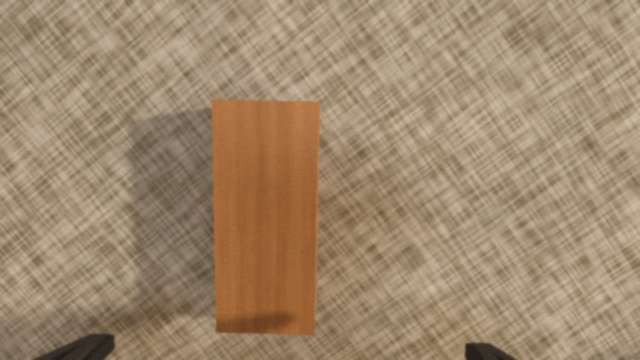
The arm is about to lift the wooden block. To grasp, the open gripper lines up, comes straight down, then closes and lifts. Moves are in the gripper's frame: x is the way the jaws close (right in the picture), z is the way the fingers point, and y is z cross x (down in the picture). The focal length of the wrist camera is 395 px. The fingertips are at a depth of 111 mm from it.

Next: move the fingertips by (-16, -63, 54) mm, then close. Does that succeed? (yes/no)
yes

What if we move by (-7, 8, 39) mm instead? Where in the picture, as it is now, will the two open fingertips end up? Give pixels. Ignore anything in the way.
(152, 303) and (408, 309)
